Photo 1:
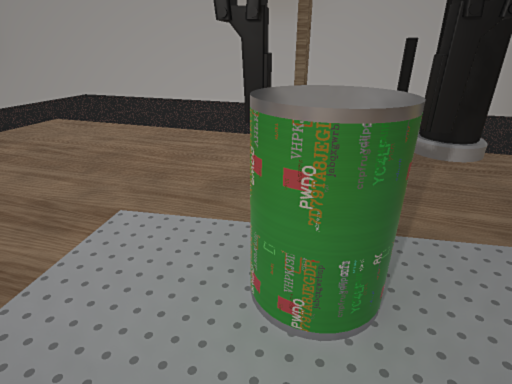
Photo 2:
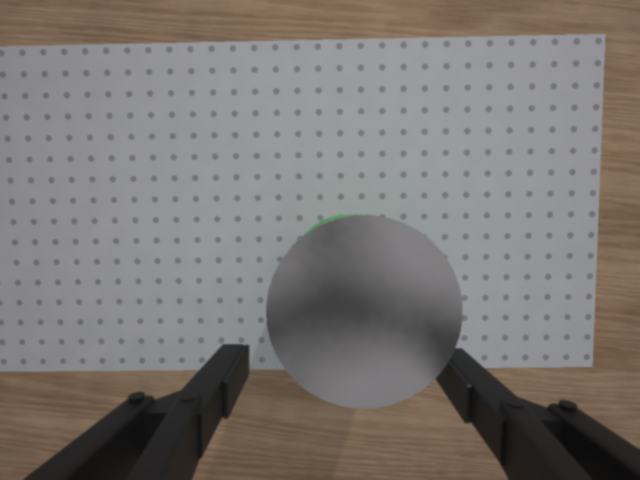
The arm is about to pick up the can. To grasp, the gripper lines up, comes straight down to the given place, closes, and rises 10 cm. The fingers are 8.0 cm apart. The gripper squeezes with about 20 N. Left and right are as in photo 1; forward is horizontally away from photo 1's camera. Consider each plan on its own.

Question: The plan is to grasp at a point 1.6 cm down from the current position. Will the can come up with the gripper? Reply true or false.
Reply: false

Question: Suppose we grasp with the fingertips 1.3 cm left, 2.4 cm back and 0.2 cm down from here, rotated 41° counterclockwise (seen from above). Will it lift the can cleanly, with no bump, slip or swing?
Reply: Yes.

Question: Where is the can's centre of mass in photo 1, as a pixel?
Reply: [321, 204]

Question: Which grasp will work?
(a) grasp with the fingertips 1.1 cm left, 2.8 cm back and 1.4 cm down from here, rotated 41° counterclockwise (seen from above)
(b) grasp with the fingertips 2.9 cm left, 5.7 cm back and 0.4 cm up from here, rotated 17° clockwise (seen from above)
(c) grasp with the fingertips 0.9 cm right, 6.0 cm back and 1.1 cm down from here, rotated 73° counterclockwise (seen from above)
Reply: (a)

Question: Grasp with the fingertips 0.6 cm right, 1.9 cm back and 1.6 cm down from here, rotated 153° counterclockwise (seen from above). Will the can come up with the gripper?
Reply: No

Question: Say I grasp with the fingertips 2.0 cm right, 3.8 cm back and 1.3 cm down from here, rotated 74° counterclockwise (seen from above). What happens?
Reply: It slips out as the fingers close.
